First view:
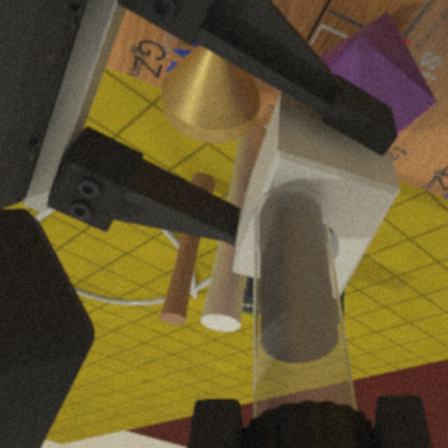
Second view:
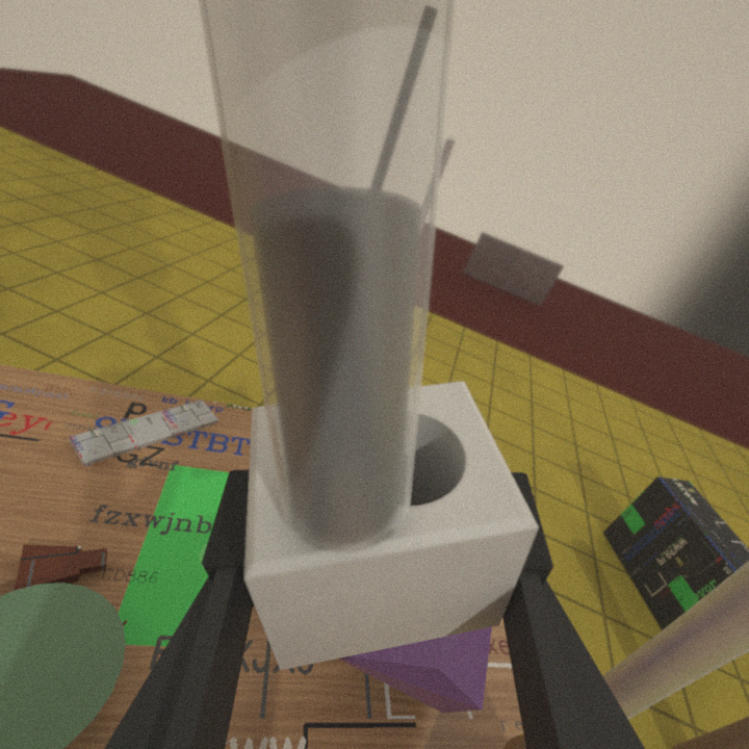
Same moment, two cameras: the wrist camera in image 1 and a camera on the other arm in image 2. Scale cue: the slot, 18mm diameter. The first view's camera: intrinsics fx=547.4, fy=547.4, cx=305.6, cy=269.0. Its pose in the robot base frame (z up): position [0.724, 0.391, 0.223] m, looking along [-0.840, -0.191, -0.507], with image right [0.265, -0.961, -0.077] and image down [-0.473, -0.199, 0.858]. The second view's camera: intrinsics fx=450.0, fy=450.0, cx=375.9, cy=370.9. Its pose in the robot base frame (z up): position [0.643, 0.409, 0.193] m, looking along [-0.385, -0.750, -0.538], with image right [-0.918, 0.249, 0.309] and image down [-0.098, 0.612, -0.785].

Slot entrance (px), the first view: [303, 247]
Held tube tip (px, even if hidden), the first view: [290, 212]
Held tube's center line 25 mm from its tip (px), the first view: [296, 289]
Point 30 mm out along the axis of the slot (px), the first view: [304, 338]
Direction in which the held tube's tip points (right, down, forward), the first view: [-0.07, -0.70, 0.71]
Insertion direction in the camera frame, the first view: [-0.01, -0.66, 0.75]
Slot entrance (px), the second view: [405, 454]
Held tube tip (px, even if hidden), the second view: [346, 499]
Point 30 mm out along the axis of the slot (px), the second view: [414, 269]
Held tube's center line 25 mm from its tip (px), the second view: [341, 337]
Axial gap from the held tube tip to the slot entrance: 0.7 mm
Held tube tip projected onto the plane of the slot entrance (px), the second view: [347, 502]
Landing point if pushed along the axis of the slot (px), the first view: [290, 210]

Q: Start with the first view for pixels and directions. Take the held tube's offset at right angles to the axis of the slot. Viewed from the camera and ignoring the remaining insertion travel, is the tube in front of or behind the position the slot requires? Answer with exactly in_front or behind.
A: in_front

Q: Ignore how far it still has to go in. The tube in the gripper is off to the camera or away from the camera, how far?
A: To the camera, 11.3 mm.

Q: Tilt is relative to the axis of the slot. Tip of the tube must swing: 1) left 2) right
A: 2

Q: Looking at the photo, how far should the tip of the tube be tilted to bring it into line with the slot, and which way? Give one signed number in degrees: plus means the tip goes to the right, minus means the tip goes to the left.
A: 3°

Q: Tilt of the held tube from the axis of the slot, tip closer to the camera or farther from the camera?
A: Closer
